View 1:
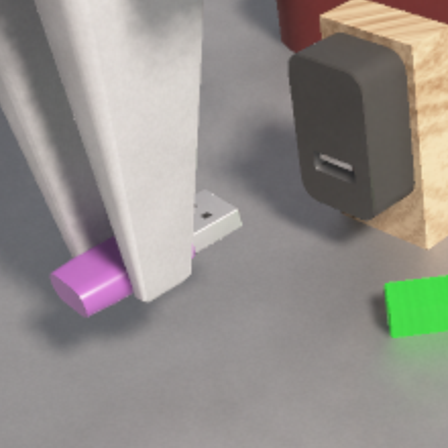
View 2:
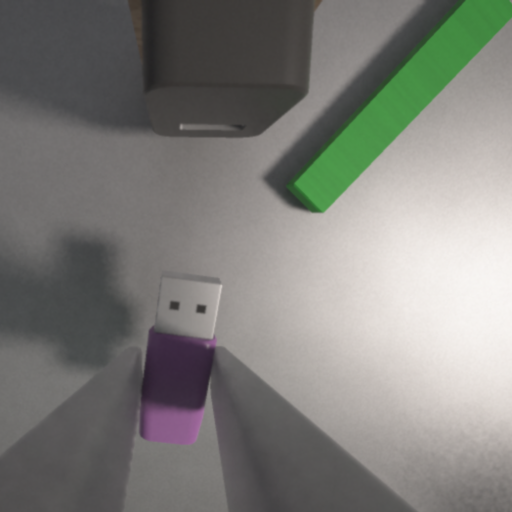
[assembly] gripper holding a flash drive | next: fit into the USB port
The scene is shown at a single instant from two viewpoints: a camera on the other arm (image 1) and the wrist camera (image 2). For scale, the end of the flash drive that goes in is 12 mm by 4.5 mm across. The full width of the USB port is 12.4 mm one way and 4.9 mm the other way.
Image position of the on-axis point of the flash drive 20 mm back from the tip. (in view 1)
(142, 253)
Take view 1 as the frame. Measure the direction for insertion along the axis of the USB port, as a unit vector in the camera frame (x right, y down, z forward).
[0.62, -0.43, 0.66]
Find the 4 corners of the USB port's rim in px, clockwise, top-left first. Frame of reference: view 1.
(313, 149), (354, 166), (356, 185), (315, 168)
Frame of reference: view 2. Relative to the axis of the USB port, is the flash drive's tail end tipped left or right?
Left
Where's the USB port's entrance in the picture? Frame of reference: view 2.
(212, 127)
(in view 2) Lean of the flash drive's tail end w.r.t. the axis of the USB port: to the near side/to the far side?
Far side
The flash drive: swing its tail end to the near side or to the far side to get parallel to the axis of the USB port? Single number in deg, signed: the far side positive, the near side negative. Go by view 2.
-4
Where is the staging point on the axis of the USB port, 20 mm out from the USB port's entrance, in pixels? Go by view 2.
(210, 232)
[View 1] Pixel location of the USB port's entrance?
(334, 167)
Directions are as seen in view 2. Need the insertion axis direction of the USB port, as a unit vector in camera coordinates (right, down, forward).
[0.01, -0.98, -0.21]
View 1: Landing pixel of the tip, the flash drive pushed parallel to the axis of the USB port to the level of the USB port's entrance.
(320, 150)
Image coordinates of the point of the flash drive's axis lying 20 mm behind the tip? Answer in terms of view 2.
(178, 366)
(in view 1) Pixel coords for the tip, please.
(224, 207)
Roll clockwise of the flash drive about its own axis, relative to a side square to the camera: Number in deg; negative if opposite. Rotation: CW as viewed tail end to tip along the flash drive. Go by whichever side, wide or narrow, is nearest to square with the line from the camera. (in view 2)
+4
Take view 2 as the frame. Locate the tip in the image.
(191, 276)
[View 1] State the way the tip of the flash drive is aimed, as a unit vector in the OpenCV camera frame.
[0.71, -0.46, 0.53]
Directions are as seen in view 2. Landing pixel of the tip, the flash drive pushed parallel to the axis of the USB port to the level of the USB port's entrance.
(193, 123)
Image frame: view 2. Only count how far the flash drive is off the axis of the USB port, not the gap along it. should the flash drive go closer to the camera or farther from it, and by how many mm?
farther from the camera, 3.3 mm
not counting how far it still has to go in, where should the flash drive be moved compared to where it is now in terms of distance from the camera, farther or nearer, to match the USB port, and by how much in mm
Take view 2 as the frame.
farther, 3.3 mm
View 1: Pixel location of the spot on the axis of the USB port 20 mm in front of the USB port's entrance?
(268, 207)
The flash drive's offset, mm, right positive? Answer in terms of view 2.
-3.6 mm
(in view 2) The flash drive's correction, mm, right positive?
3.6 mm
